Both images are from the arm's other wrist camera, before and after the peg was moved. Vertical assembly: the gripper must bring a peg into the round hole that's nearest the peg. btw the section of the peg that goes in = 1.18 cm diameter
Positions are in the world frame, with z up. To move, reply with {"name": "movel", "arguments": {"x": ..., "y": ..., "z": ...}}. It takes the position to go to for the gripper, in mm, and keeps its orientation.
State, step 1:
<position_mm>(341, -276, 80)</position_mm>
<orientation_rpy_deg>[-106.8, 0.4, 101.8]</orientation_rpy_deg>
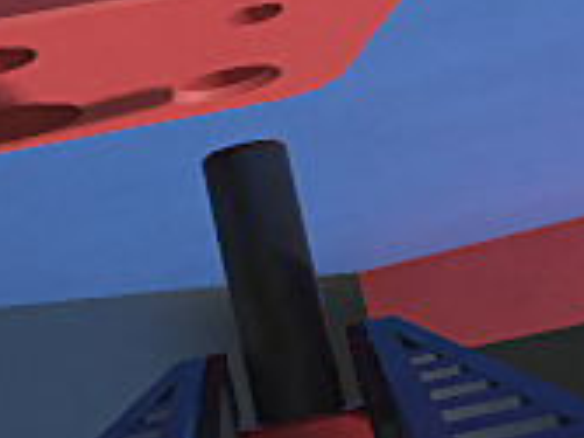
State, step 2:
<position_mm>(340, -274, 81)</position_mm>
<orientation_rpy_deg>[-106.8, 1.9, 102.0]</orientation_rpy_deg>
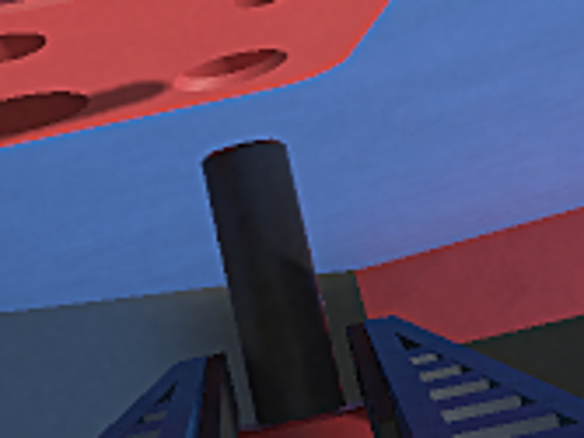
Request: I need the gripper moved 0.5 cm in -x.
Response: {"name": "movel", "arguments": {"x": 335, "y": -274, "z": 81}}
